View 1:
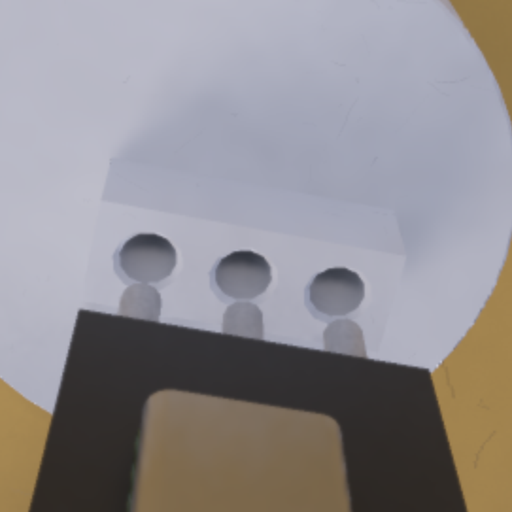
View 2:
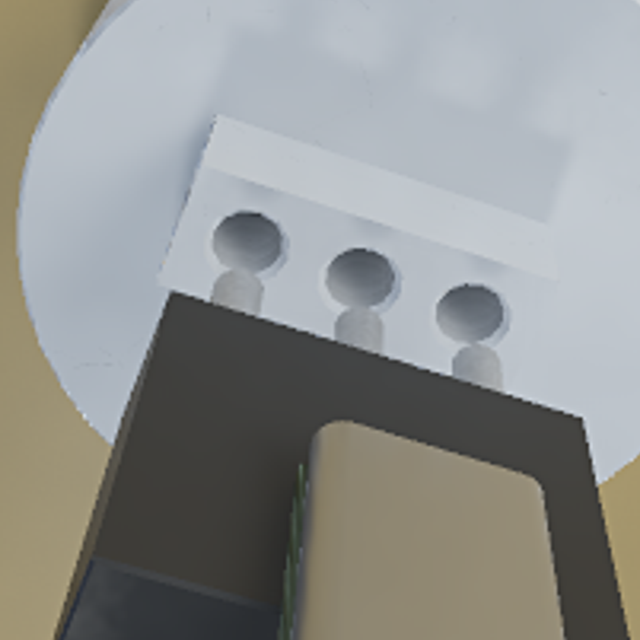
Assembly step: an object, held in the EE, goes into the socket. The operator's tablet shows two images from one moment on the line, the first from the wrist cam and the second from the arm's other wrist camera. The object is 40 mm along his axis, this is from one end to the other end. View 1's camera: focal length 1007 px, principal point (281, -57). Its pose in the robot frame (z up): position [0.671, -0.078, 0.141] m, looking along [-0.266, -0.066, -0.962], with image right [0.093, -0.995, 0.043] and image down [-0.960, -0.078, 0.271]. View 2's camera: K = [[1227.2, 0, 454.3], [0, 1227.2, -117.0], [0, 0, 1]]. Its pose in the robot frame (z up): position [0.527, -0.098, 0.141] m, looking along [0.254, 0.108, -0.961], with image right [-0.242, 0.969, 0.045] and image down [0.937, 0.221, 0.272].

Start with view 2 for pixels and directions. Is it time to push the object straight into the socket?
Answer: Yes. It's lined up and straight, so guide it straight in.
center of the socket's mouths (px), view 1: (243, 278)
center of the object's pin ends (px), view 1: (242, 318)
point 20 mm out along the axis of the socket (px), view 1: (244, 391)
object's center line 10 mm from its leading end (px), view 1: (243, 377)
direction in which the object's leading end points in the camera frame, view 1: [-0.04, -0.27, 0.96]
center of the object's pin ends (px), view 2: (359, 328)
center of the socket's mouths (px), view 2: (359, 283)
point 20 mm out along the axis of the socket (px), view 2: (352, 420)
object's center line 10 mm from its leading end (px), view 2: (355, 400)
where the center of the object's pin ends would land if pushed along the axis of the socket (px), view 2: (361, 281)
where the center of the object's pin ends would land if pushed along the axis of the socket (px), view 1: (242, 279)
